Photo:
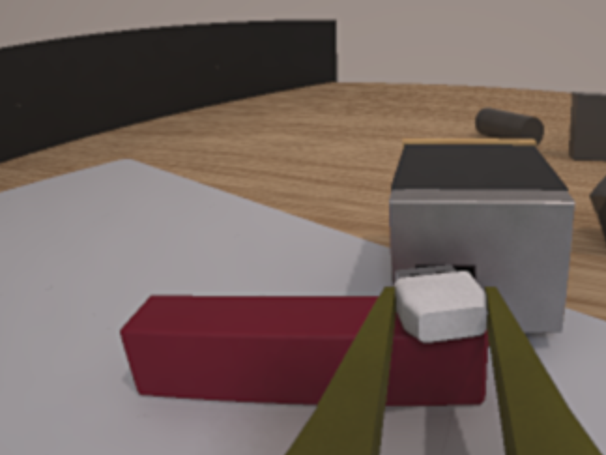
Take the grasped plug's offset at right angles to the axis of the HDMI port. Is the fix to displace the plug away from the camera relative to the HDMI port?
Yes
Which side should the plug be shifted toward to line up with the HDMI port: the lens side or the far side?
the far side
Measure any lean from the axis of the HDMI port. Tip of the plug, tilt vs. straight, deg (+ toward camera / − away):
-2°
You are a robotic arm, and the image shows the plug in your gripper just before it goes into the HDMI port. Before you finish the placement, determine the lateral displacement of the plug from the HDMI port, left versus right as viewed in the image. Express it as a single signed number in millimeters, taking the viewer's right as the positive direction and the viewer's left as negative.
-6 mm
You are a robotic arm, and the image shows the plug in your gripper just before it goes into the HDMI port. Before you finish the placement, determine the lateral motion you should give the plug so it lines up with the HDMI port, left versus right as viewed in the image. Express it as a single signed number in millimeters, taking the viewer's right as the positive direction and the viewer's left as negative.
+6 mm
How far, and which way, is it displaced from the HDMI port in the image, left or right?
6 mm left
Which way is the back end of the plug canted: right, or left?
It's canted right.
